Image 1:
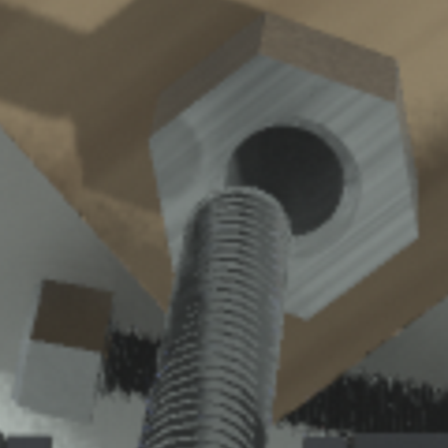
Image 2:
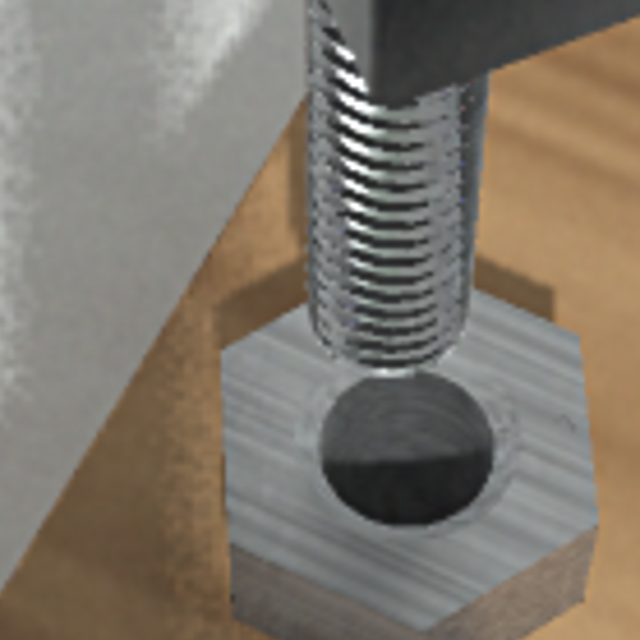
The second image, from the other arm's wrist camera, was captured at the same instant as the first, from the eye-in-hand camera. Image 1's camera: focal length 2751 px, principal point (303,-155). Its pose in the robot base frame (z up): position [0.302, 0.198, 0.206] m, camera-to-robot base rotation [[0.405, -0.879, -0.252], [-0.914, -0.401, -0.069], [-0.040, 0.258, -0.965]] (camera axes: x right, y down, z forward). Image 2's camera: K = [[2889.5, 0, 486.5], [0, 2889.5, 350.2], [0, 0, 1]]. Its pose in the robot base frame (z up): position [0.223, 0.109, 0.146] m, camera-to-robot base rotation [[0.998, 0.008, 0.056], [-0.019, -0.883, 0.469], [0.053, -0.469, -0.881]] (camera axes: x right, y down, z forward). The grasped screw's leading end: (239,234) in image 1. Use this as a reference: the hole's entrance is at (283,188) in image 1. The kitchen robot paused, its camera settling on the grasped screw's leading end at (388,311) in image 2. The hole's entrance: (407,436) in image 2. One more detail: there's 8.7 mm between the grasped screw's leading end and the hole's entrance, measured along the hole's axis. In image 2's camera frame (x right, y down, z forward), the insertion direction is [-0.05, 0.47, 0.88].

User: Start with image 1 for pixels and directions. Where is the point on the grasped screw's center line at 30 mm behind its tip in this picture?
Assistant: (206,426)
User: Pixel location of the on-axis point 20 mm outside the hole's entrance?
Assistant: (269,299)
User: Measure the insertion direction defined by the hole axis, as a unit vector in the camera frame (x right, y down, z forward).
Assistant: [0.04, -0.26, 0.97]
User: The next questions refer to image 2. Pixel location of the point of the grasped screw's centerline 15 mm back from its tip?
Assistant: (395,147)
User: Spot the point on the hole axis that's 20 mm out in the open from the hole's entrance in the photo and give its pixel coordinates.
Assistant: (420,240)
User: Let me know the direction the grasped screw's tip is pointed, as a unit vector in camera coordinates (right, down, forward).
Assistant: [-0.05, 0.47, 0.88]
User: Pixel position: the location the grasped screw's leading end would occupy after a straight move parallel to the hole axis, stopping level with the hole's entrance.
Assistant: (384,392)
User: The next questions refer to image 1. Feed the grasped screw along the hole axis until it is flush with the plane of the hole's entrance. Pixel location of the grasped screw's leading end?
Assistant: (246,188)
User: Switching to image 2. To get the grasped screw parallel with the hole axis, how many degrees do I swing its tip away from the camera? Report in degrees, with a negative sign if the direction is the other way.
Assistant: 0.3
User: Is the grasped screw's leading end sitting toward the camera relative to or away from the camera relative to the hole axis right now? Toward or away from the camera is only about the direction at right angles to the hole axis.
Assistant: Away
